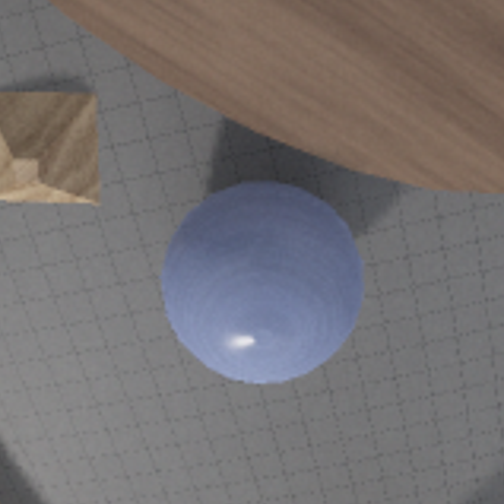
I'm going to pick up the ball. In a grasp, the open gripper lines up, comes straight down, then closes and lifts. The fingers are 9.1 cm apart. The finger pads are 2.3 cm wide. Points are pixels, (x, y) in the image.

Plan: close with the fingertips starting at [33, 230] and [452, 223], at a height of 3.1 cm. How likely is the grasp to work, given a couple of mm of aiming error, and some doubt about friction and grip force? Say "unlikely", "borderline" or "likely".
borderline
